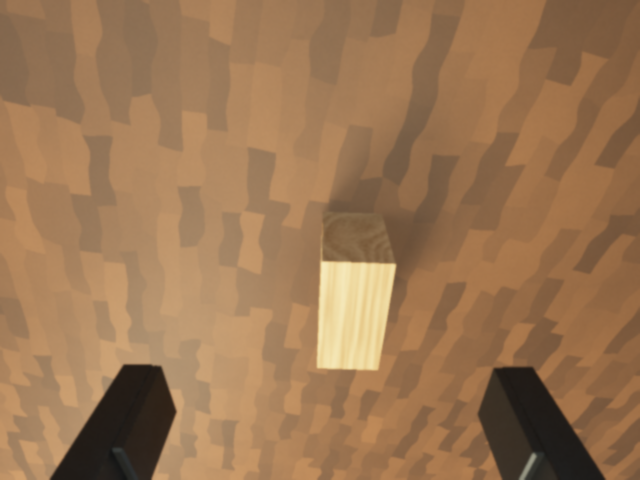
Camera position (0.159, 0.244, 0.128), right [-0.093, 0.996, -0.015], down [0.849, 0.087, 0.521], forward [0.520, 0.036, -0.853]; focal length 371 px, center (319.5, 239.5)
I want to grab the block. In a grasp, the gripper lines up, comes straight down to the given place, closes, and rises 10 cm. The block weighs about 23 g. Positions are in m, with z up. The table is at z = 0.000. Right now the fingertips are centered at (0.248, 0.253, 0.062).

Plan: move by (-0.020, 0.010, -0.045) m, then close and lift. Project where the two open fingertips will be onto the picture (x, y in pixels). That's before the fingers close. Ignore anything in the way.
(237, 244) and (484, 244)

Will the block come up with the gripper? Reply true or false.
true

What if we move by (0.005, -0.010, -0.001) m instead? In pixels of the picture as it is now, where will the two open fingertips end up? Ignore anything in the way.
(139, 396) and (443, 398)

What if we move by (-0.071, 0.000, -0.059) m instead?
(211, 83) and (489, 82)
